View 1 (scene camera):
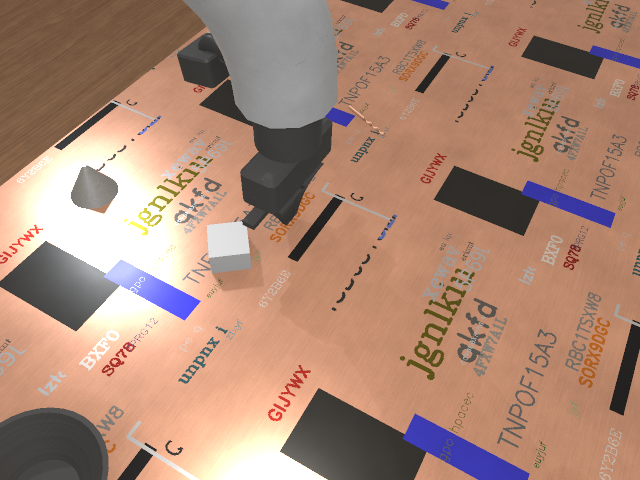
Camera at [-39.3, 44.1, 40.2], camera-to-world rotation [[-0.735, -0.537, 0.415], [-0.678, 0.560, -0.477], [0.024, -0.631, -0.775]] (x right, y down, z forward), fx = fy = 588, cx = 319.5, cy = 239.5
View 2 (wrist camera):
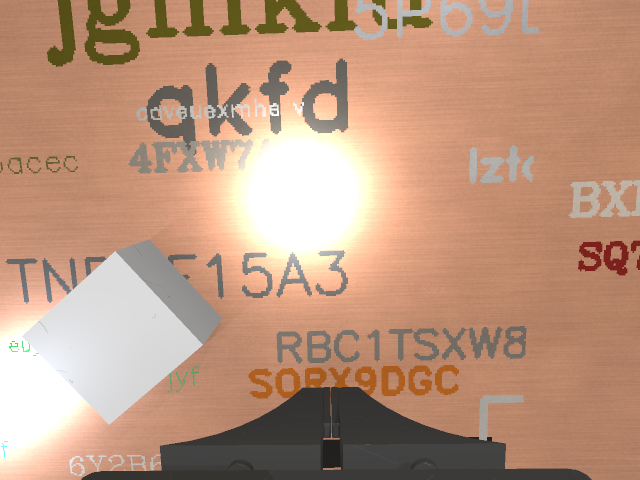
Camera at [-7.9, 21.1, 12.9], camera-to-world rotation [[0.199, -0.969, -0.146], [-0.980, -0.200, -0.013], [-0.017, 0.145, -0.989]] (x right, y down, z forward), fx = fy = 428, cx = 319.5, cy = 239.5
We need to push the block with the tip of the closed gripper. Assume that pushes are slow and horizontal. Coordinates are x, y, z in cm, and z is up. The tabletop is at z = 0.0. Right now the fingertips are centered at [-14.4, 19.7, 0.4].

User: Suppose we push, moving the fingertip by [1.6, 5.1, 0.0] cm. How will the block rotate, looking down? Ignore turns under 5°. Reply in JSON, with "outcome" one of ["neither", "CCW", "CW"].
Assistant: {"outcome": "CCW"}

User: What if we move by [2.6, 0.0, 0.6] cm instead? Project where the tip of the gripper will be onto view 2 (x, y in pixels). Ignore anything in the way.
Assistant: [349, 320]
